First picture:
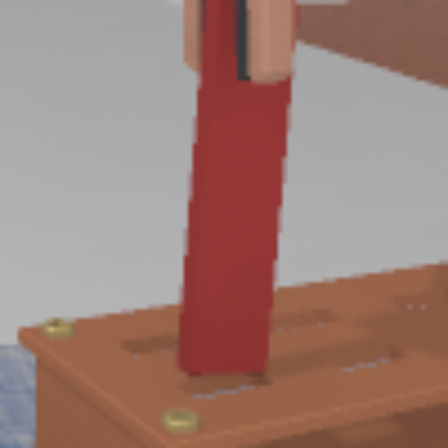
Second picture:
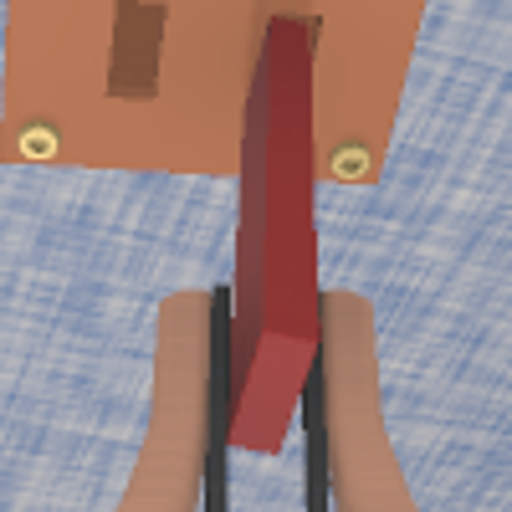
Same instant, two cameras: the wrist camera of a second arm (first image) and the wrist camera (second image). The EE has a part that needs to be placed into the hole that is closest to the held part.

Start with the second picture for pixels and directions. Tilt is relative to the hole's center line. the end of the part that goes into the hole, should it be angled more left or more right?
left
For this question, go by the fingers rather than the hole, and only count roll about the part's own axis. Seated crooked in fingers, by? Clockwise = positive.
+14°
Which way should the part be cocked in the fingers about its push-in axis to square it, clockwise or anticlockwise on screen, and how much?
anticlockwise, 14°
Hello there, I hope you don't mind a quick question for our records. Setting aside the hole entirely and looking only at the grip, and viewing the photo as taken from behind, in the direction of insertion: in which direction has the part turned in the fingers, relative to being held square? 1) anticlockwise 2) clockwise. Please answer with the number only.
2
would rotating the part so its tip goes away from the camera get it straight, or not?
no
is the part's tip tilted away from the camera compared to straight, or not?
yes
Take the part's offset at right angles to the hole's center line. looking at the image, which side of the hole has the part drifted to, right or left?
left
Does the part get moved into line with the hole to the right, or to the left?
right
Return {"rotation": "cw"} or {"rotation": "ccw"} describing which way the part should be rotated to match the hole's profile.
{"rotation": "ccw"}
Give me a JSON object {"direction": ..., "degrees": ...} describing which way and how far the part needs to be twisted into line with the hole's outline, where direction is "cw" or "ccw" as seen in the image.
{"direction": "ccw", "degrees": 6}
